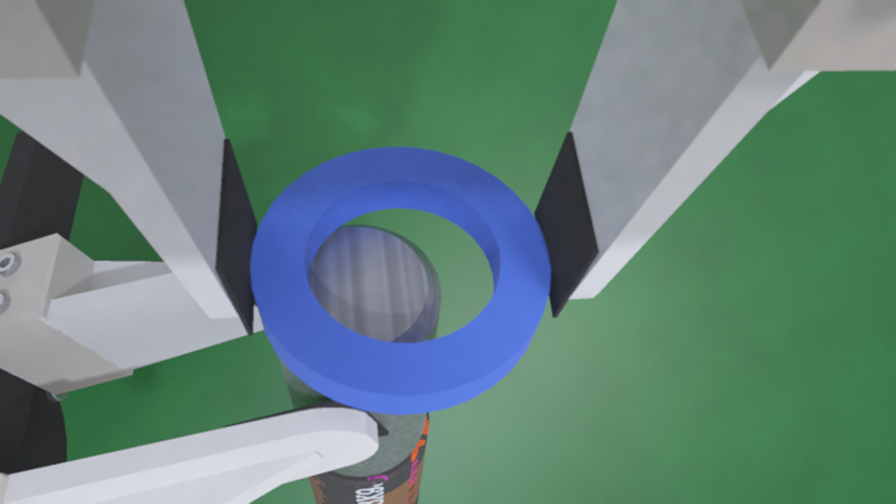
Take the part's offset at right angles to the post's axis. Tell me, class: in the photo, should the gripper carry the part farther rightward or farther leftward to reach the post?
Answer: It should carry it farther leftward.
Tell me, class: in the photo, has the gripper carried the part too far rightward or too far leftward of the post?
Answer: It has carried it too far rightward.
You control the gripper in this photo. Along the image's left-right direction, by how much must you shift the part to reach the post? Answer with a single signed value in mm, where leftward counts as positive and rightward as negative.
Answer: +6.4 mm
